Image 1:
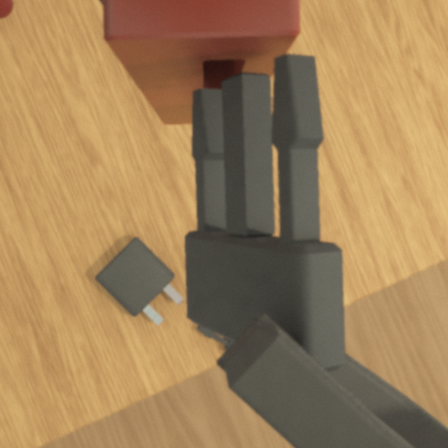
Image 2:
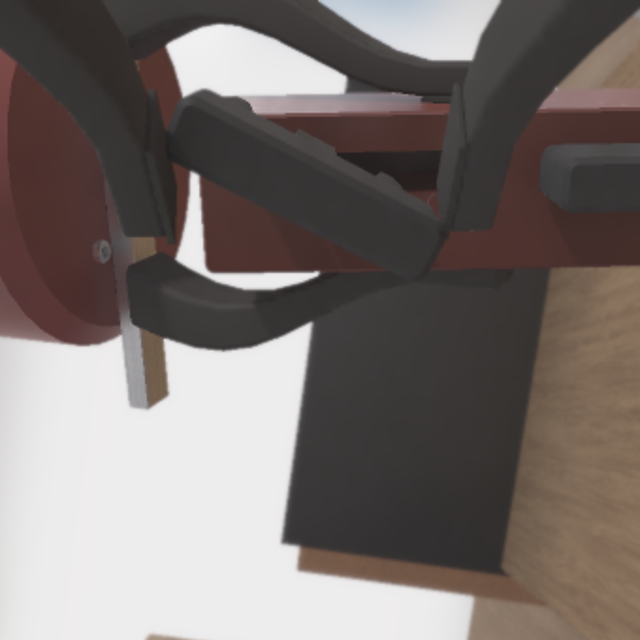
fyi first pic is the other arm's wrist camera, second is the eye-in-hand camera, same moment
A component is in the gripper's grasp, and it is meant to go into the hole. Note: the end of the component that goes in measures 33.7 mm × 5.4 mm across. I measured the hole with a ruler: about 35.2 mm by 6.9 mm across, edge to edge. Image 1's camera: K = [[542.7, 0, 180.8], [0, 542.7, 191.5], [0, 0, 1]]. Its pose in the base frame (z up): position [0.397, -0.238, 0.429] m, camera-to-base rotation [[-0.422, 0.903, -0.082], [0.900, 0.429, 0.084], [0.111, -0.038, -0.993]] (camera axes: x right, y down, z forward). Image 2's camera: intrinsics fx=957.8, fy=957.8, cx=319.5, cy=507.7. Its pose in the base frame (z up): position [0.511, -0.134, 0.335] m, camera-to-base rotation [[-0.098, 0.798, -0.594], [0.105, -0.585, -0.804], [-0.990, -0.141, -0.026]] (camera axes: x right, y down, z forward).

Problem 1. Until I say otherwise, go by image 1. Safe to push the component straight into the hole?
No. Twist the component 27° anticlockwise, as seen from its tail end. Move the component 4.3 mm to the left and 12.2 mm away from the viewer. Then guide it straight in.
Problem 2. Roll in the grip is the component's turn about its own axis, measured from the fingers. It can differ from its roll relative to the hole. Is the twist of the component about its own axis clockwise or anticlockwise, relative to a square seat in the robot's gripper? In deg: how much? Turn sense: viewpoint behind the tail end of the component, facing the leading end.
clockwise, 27°
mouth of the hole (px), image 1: (221, 80)
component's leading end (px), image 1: (245, 76)
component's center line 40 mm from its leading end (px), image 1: (252, 315)
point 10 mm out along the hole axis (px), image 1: (222, 132)
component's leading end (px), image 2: (309, 153)
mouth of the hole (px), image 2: (382, 172)
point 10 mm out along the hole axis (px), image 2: (387, 182)
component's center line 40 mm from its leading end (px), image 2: (307, 188)
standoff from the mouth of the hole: 1.7 mm
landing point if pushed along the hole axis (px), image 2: (309, 151)
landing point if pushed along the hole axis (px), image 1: (245, 65)
